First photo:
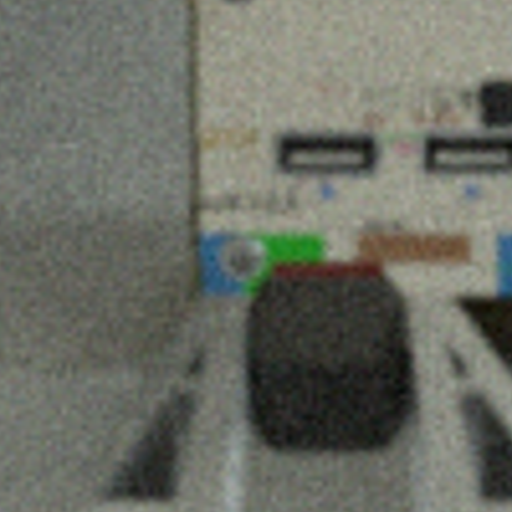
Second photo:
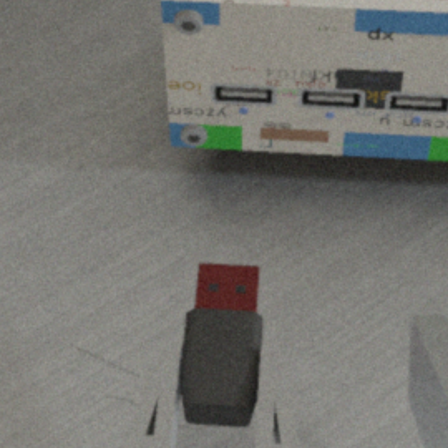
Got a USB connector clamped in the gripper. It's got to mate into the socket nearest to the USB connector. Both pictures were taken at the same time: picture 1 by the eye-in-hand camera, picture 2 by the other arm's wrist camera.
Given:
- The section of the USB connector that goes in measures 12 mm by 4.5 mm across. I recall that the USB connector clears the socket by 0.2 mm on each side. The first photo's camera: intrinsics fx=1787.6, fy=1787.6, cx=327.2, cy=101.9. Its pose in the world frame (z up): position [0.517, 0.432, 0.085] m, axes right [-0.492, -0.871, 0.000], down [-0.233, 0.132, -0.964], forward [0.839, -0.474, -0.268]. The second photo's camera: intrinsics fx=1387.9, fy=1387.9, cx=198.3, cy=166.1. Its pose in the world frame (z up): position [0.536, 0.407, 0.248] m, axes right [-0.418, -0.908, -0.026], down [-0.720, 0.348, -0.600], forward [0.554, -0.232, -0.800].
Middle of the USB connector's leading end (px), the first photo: (327, 279)
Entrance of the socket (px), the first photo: (327, 153)
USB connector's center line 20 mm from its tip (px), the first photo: (327, 355)
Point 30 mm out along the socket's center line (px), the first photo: (326, 231)
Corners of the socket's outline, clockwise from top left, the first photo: (279, 135), (375, 135), (375, 171), (279, 171)
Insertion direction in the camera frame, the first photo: [0.00, -0.27, 0.96]
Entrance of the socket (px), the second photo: (243, 94)
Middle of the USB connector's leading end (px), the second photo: (229, 269)
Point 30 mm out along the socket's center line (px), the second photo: (233, 208)
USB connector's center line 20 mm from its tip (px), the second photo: (221, 359)
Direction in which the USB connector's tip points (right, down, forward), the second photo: [0.08, -0.80, 0.60]
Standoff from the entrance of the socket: 44.8 mm
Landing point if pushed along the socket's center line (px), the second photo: (244, 95)
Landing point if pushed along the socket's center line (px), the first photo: (328, 153)
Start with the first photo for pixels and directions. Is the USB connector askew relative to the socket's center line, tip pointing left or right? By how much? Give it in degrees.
0.1° left
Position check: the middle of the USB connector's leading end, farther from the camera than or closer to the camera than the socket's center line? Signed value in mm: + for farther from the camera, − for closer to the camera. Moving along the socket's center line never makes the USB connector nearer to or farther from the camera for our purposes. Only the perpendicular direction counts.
0.1
